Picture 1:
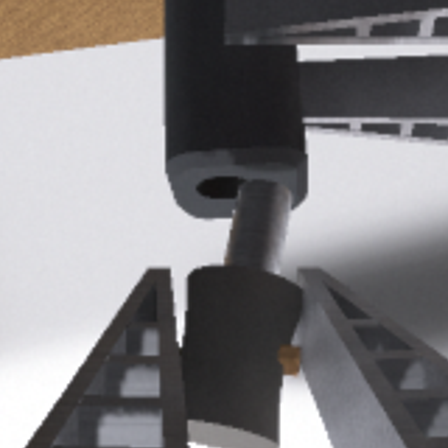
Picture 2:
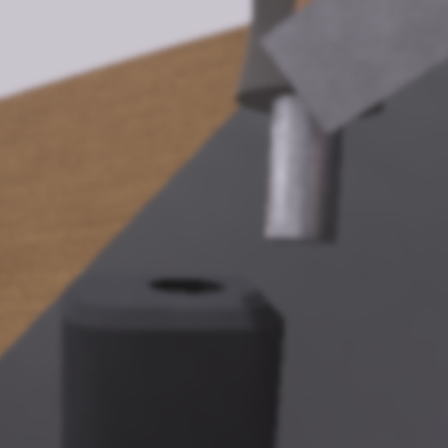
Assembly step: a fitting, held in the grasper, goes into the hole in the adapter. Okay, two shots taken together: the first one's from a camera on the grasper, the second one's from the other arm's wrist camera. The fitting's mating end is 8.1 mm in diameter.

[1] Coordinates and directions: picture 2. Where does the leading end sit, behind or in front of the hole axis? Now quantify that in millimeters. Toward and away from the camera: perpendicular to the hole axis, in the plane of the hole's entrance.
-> 4.6 mm in front
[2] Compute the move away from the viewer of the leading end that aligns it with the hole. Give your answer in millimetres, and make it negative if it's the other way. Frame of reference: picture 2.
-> 4.6
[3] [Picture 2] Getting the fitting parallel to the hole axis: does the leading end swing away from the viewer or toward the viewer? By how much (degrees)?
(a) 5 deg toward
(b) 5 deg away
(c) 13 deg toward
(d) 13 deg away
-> d
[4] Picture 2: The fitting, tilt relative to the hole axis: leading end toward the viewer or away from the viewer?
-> Toward
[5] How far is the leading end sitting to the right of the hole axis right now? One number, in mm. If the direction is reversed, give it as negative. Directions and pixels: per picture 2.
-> 13.0
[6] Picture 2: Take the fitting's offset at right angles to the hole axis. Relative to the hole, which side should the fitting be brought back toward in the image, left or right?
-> Left
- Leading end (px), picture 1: (266, 192)
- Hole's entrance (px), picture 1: (224, 188)
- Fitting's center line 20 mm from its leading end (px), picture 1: (241, 317)
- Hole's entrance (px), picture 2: (186, 285)
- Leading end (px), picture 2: (301, 241)
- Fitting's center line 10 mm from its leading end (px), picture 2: (306, 153)
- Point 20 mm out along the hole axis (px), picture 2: (191, 116)
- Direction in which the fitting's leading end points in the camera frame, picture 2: [-0.08, 1.00, -0.02]
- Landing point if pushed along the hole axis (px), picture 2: (298, 299)
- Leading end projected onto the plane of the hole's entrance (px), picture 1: (263, 152)
